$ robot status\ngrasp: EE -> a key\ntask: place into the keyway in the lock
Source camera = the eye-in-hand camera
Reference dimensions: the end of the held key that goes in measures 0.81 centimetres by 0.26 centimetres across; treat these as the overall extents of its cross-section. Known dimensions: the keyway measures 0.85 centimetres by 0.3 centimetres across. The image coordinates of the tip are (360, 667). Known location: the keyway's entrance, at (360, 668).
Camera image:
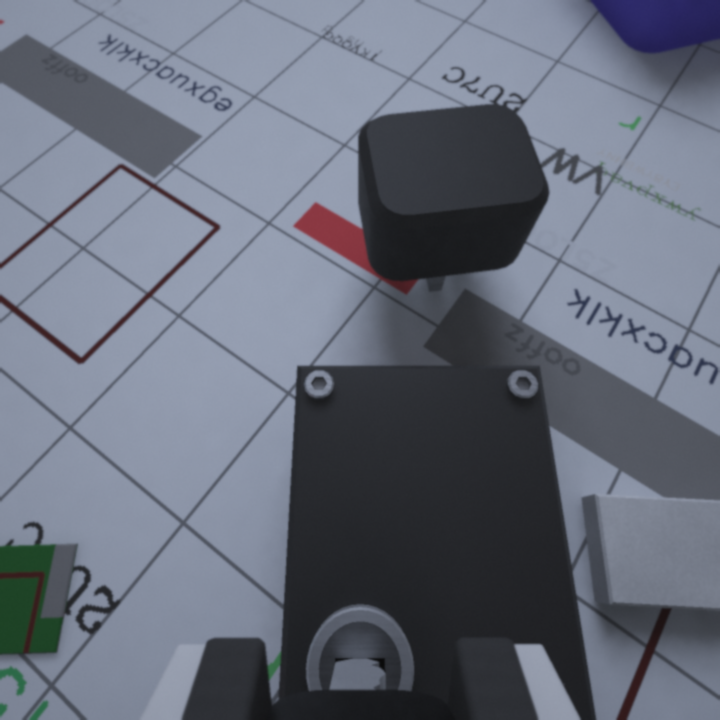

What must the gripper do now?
It's lined up and straight, so guide it straight in.
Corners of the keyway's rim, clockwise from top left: (335, 657), (385, 657), (385, 679), (334, 679)
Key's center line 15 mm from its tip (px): (360, 691)
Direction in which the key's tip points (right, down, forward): [0.00, 0.38, 0.92]
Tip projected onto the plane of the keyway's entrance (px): (360, 667)
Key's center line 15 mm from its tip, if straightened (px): (360, 691)
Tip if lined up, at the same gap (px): (360, 668)
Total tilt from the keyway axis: 0 degrees
